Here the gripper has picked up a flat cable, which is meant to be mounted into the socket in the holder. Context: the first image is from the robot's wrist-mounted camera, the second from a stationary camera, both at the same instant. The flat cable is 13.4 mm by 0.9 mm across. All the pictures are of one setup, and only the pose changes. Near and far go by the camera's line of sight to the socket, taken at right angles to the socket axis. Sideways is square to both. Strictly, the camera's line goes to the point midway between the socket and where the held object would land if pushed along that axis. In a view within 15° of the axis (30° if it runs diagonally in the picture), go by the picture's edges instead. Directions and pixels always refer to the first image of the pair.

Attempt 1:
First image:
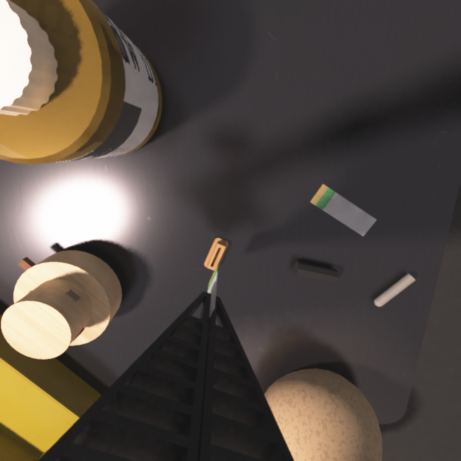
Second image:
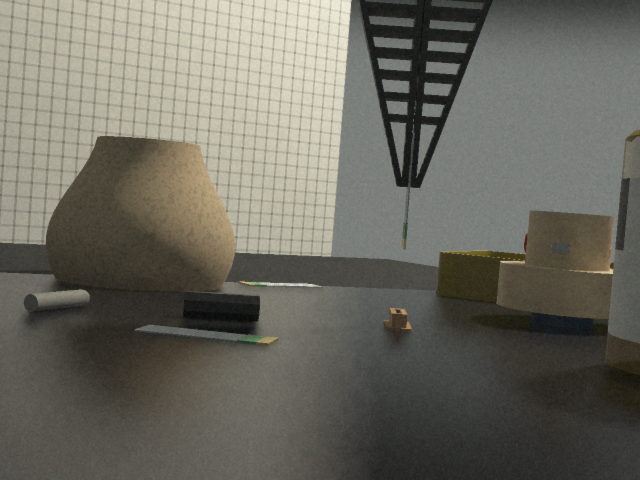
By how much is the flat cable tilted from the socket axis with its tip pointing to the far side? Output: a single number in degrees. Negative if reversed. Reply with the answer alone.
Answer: 0

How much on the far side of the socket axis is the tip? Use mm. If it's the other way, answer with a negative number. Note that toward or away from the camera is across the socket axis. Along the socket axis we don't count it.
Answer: 0.0

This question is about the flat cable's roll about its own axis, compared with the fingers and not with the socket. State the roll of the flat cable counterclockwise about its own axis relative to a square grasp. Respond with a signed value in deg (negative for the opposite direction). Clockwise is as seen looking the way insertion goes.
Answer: 0

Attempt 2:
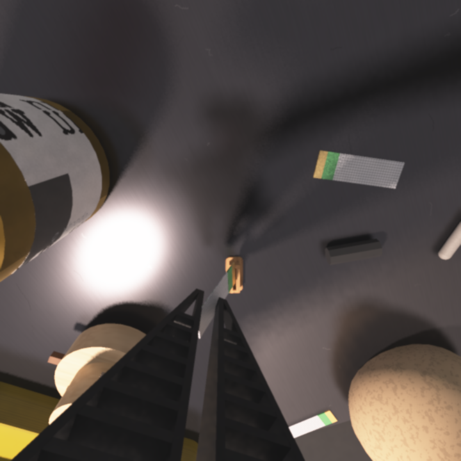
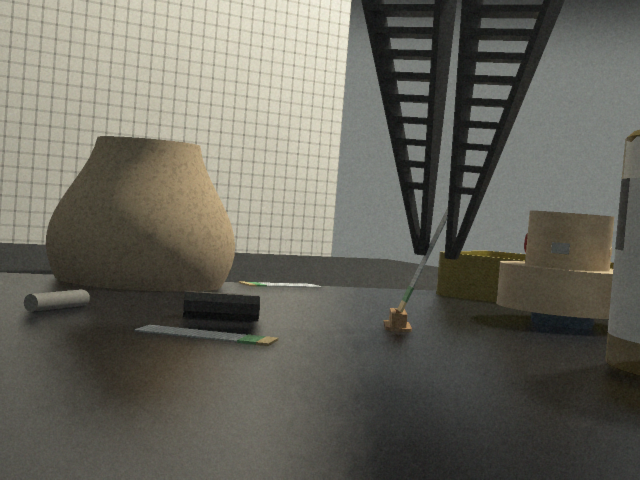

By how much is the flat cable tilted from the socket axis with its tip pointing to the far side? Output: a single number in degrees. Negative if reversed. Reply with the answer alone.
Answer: -3

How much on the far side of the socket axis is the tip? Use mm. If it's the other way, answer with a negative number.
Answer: -4.7

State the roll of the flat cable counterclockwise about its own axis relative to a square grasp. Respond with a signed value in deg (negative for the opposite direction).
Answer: 27

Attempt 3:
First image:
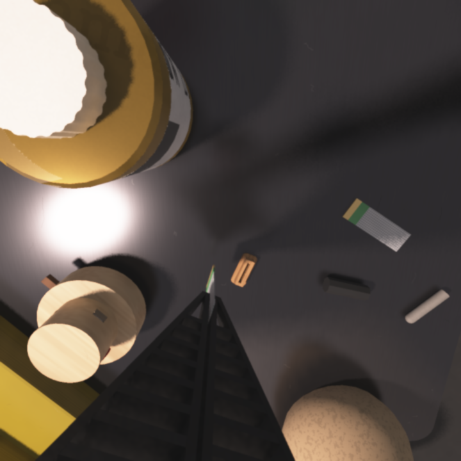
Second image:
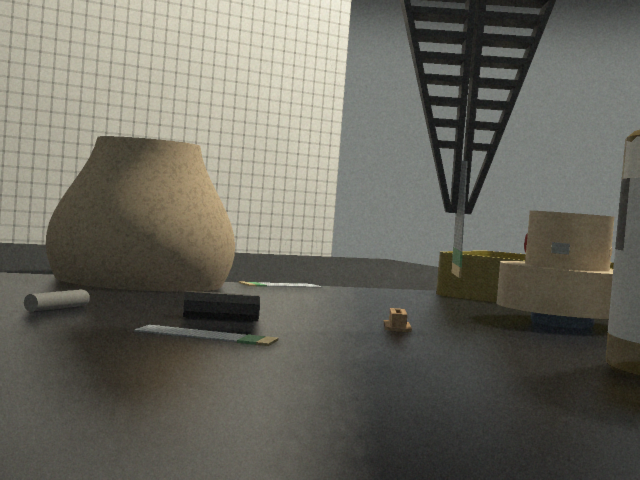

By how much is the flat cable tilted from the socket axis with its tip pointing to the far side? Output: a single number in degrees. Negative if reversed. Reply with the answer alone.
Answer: 3

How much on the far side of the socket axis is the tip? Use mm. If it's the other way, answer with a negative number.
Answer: -6.0

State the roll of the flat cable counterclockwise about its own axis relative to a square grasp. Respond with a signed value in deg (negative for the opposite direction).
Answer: 6

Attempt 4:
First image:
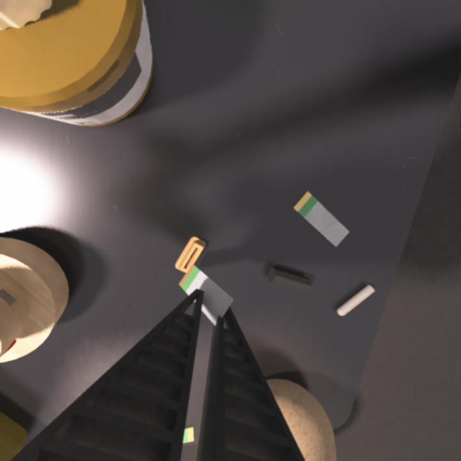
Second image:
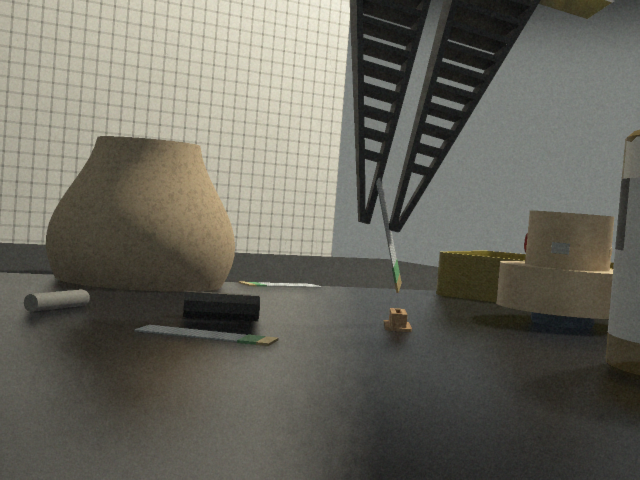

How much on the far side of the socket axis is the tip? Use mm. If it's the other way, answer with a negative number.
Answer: 5.4

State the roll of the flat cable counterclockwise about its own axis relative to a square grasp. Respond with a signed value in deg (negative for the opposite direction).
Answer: -14

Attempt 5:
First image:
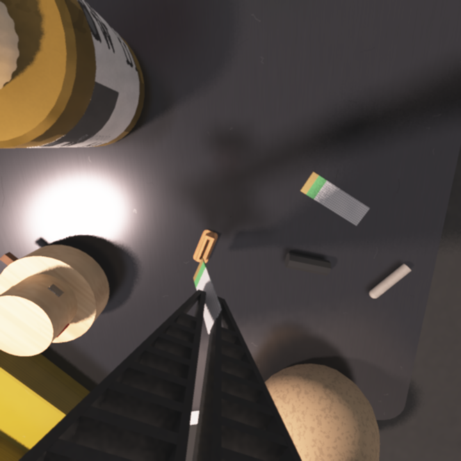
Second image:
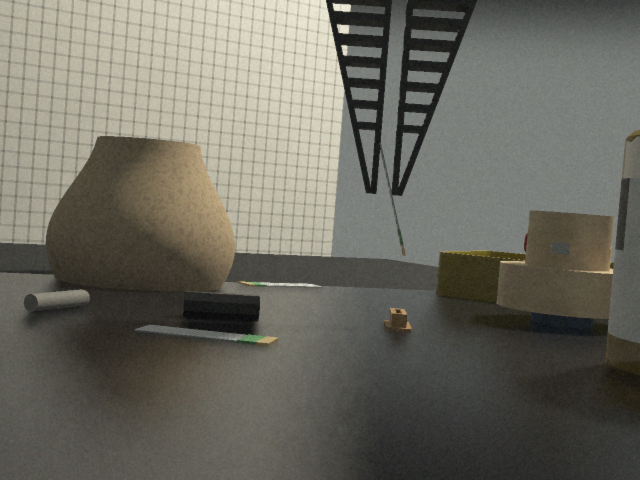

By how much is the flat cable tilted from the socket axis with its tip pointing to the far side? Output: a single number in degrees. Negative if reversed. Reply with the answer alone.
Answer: -3

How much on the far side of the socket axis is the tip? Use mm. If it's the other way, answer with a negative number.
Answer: 3.0

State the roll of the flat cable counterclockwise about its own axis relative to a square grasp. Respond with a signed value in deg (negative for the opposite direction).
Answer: 0

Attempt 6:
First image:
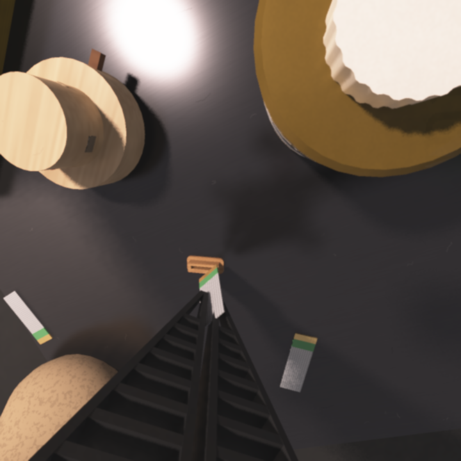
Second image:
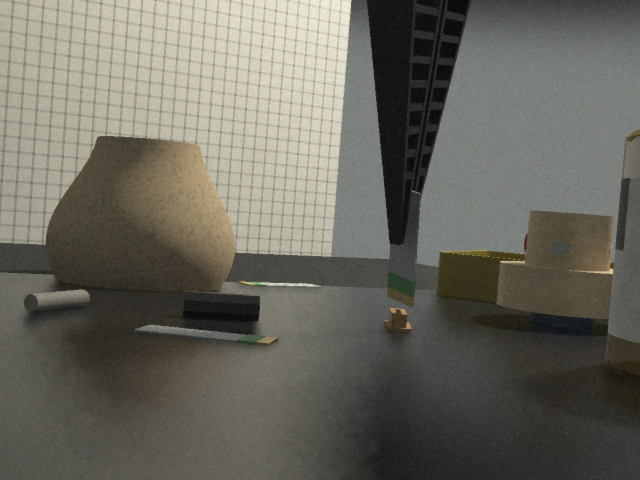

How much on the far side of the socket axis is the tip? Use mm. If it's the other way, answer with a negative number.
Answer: -2.0

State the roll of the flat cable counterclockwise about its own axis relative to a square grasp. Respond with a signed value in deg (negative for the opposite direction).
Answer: -24
